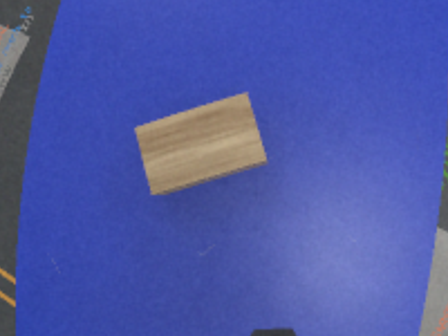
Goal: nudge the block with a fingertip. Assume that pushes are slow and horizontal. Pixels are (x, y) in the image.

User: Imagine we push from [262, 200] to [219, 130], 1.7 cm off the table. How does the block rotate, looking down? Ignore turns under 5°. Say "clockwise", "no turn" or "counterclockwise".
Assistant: counterclockwise
